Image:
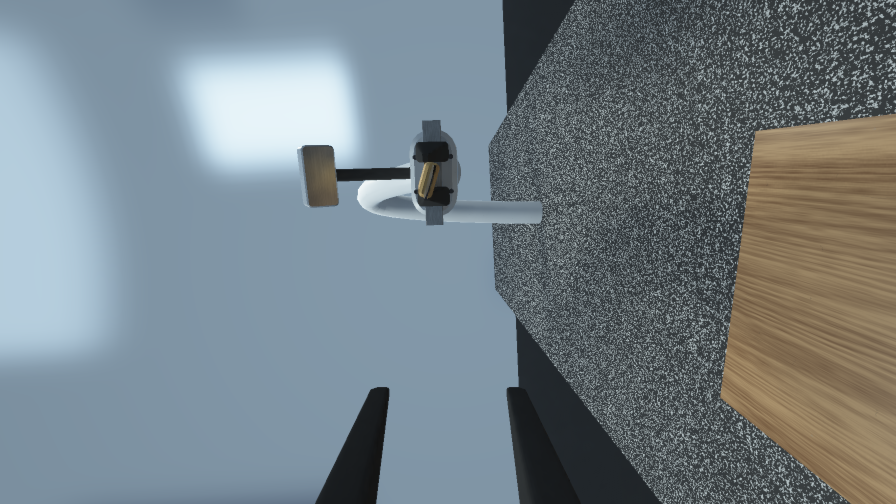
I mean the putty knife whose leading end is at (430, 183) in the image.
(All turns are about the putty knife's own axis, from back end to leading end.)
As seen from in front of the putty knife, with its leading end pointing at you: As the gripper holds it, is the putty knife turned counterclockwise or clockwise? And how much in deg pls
Clockwise, 18°
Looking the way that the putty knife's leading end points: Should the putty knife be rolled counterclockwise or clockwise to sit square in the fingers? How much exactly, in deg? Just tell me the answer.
Clockwise, 18°
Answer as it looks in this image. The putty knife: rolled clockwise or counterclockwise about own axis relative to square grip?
Clockwise
